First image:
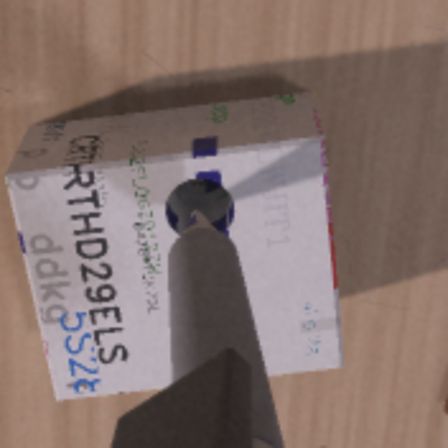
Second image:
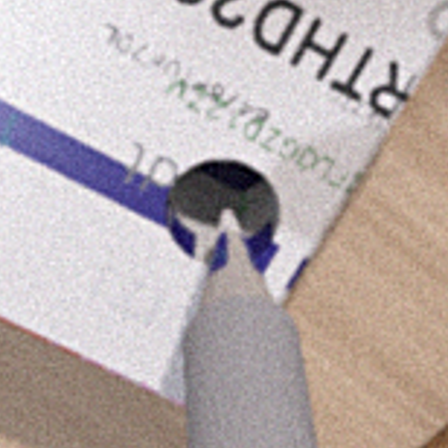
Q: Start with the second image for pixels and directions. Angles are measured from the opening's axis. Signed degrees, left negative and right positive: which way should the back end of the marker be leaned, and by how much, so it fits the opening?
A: -4°
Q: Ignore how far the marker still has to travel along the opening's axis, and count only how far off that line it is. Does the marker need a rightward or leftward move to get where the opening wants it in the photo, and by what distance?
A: Leftward, 0.7 mm
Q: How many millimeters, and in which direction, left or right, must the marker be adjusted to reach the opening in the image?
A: 0.7 mm, left
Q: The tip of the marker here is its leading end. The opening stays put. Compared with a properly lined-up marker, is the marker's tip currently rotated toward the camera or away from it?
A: The tip is rotated 6° toward the camera.
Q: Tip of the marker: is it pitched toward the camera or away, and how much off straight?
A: Toward, 6°
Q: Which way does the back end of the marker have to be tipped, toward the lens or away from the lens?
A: Toward the lens
